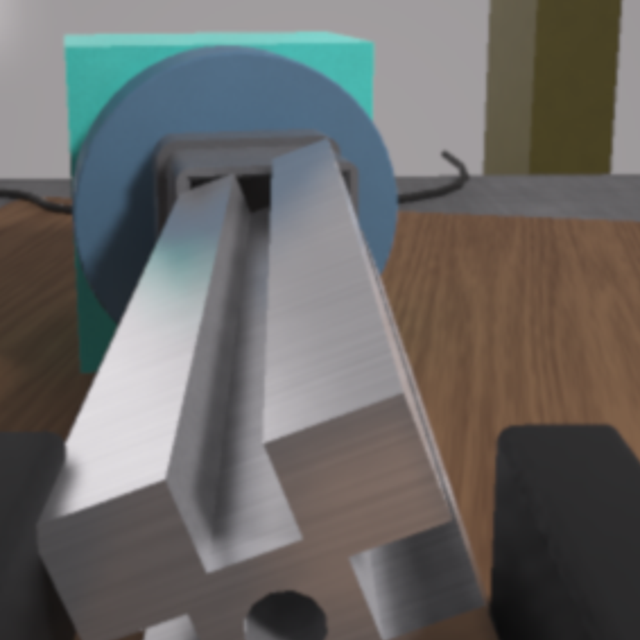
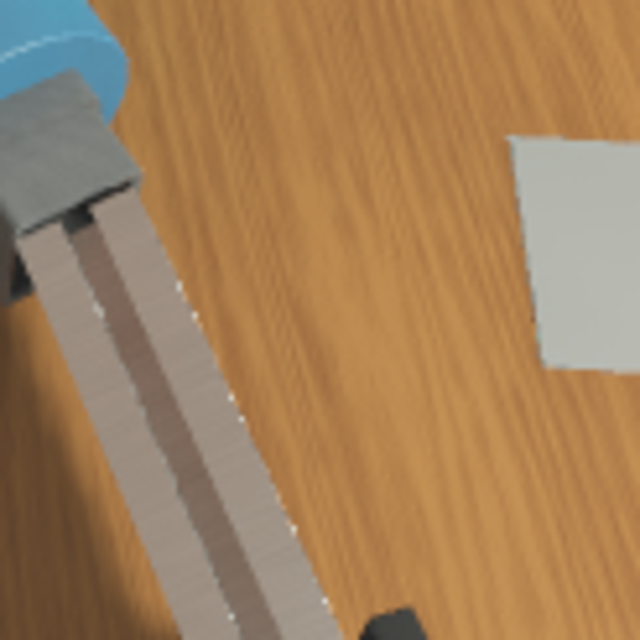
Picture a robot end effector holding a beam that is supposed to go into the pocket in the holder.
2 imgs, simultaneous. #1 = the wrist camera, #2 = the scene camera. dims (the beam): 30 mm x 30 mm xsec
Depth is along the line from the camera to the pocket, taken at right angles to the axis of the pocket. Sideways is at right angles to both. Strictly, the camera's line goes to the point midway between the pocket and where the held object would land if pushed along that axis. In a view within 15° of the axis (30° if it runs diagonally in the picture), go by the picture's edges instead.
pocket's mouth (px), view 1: (270, 254)
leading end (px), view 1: (281, 237)
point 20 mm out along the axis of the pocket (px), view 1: (291, 283)
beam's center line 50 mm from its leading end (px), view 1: (282, 325)
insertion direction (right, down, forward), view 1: [-0.22, -0.21, 0.95]
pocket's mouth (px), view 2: (72, 240)
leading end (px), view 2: (89, 240)
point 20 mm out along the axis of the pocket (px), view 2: (118, 305)
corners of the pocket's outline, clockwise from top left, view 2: (23, 231), (134, 179), (118, 248), (11, 299)
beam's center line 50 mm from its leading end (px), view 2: (170, 424)
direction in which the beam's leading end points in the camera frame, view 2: [-0.31, -0.75, 0.58]
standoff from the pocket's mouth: 4.0 mm
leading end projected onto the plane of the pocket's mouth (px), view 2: (80, 227)
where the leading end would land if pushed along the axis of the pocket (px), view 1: (277, 233)
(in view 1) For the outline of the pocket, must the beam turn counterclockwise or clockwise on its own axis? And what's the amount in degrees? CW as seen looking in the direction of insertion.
clockwise, 21°
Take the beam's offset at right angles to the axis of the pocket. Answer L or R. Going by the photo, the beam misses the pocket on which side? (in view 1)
R
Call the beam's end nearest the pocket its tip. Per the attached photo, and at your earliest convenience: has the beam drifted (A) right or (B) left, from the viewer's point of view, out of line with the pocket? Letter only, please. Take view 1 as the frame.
A
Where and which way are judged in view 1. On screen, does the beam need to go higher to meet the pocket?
No
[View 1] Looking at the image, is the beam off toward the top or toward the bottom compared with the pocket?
It's off toward the top of the image.
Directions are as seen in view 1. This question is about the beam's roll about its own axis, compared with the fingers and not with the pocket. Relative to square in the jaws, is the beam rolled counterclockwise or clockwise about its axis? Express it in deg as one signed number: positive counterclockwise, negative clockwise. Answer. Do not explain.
21
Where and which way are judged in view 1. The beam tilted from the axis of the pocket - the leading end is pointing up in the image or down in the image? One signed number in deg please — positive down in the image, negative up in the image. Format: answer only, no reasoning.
0
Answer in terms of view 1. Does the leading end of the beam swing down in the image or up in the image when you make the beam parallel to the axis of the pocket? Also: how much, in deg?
0°
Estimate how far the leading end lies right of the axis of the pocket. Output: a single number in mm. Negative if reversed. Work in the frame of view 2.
3.1
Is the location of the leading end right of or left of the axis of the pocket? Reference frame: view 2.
right
